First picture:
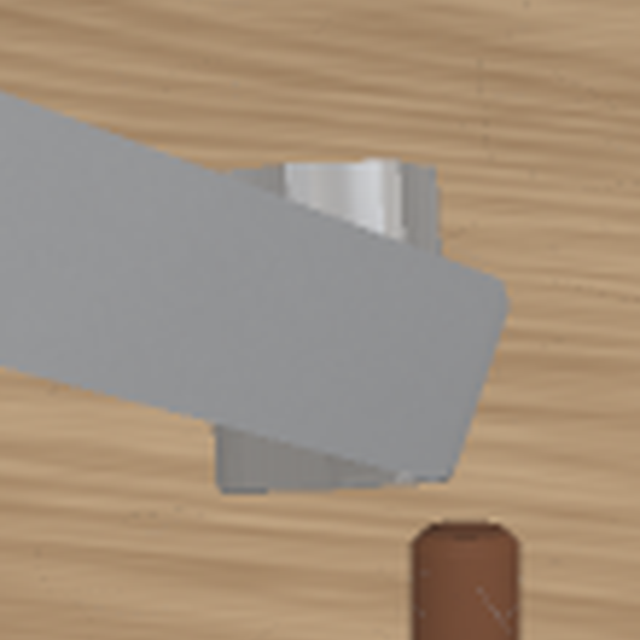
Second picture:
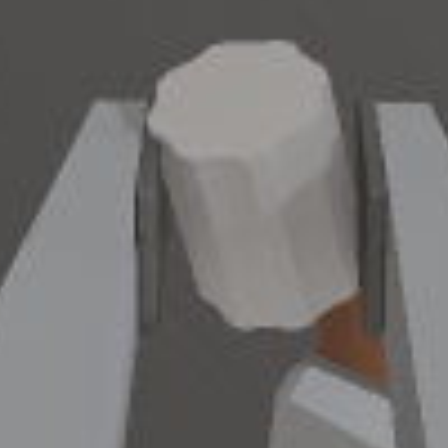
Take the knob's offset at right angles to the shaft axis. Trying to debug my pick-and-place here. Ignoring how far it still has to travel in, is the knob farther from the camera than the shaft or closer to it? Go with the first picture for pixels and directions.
Farther

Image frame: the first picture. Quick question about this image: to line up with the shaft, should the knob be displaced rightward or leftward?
It should be displaced rightward.

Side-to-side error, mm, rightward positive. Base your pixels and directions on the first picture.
-9 mm

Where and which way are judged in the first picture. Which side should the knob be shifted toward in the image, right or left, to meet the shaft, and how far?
Right, 9 mm

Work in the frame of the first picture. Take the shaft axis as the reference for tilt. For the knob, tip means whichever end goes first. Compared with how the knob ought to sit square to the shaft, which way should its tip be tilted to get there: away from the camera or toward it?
Away from the camera

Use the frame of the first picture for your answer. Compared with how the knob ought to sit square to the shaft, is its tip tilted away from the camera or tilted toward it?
Toward it

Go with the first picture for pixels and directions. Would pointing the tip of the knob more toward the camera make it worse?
Yes

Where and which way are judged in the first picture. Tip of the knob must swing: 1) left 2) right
1

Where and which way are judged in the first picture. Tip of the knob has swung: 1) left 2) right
2

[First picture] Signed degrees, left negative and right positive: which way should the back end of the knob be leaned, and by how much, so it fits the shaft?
+3°
